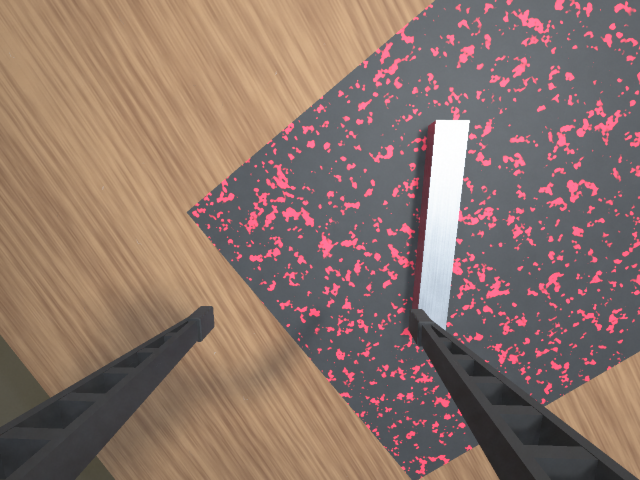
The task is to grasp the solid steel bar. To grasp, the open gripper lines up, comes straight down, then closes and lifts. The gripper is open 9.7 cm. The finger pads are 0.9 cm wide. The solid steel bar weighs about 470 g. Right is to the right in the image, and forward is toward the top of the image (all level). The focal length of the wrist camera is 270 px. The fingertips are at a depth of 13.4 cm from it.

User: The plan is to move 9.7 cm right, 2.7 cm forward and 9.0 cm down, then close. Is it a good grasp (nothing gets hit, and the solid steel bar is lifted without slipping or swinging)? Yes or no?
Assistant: Yes

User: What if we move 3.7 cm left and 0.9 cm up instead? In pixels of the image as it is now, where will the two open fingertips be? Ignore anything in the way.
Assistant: (129, 323) and (332, 327)

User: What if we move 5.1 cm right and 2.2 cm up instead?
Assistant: (312, 342) and (553, 347)
